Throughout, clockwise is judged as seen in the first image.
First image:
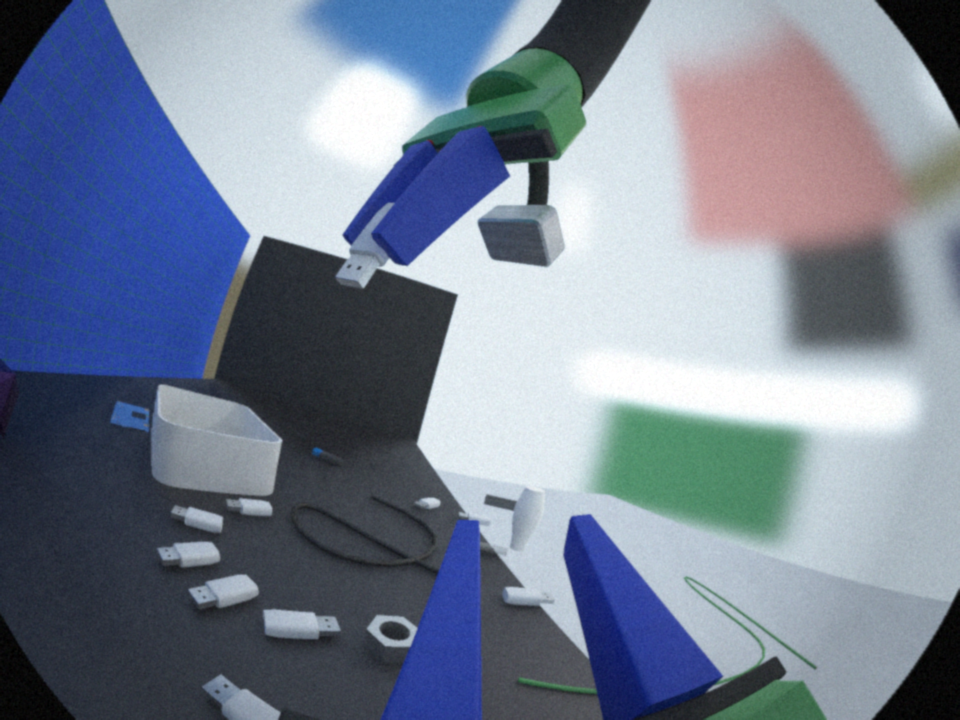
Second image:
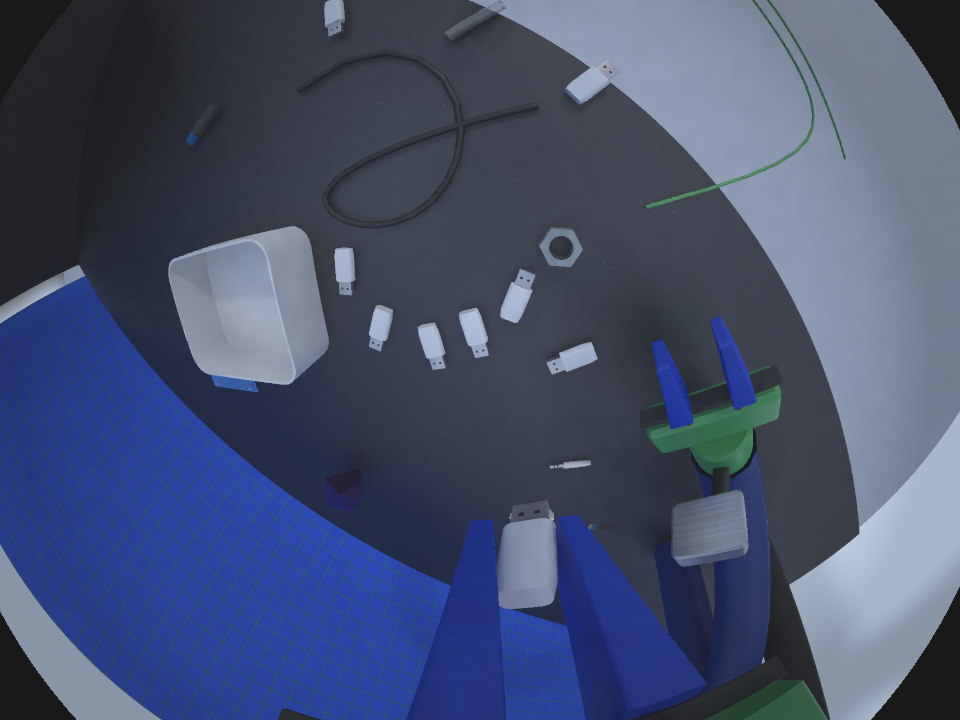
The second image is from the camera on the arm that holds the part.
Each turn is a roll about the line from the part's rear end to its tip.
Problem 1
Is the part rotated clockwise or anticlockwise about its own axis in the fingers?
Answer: clockwise
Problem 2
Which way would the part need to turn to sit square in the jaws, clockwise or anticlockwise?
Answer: anticlockwise
